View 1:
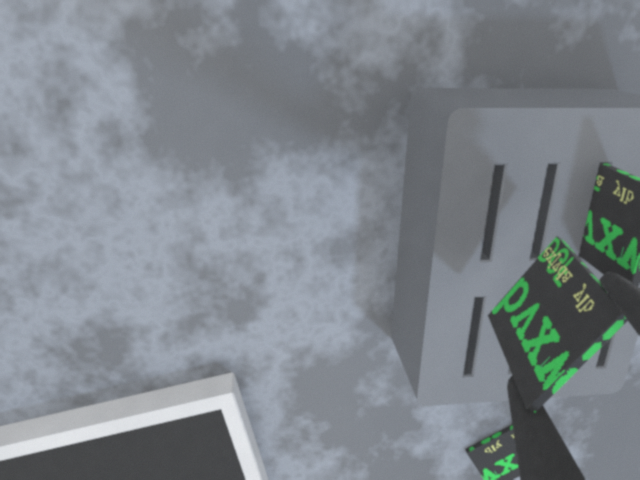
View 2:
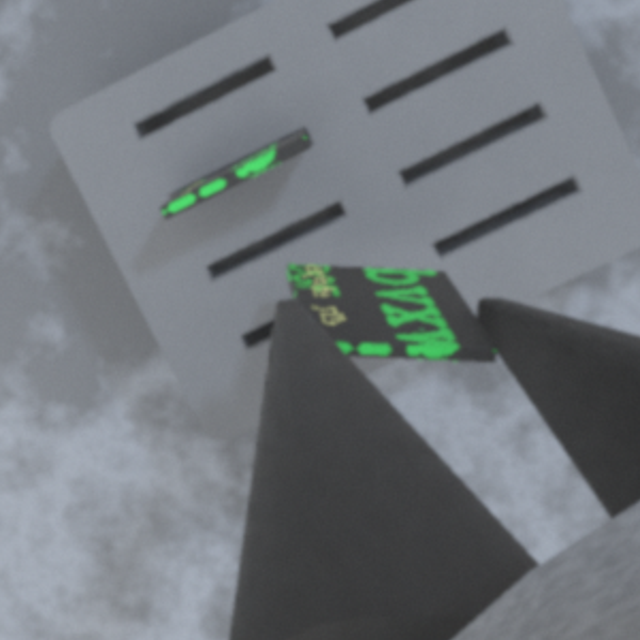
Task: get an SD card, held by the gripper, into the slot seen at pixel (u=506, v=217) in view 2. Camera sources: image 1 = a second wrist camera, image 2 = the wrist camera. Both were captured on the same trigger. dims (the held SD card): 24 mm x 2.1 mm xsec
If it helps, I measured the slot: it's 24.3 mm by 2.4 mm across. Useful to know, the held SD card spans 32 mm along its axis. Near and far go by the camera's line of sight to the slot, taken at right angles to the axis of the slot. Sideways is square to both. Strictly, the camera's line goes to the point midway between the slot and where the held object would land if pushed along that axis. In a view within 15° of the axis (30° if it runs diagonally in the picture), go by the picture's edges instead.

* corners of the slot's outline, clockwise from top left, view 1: (475, 298), (484, 297), (472, 375), (463, 376)
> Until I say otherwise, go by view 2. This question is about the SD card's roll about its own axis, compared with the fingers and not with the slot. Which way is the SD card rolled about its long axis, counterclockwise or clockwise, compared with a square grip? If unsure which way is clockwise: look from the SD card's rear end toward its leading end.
clockwise
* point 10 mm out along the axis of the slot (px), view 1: (488, 360)
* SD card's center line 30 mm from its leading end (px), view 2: (399, 345)
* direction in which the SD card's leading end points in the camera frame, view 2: [-0.01, -0.31, 0.95]
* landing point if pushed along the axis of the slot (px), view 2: (360, 262)
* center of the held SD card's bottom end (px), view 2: (365, 273)
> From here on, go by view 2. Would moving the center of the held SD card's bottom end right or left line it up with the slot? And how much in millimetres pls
right, 23 mm
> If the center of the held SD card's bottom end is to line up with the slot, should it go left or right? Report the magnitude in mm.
right, 23 mm
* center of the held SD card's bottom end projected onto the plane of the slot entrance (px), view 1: (501, 255)
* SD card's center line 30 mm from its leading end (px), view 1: (572, 358)
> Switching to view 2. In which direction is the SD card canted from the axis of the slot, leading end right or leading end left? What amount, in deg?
left, 5 deg
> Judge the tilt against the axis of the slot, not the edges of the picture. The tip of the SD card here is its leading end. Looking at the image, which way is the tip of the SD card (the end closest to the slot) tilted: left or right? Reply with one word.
left
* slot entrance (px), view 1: (473, 338)
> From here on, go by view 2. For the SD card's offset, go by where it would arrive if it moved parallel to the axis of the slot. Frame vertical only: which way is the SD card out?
Toward the bottom
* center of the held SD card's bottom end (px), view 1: (524, 278)
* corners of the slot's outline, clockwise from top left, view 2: (433, 244), (573, 177), (579, 190), (439, 257)
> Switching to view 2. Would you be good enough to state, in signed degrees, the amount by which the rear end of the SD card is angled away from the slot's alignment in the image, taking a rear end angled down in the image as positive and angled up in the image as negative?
+9°
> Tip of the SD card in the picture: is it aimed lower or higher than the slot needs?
higher
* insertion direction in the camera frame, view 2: [0.07, -0.15, 0.99]
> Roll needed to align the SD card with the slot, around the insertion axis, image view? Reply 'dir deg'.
ccw 30
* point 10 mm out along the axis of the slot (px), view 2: (518, 224)
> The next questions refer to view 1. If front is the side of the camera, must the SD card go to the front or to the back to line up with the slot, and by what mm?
To the back, 16 mm.
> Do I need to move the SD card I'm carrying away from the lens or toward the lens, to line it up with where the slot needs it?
I need to move it away from the lens.
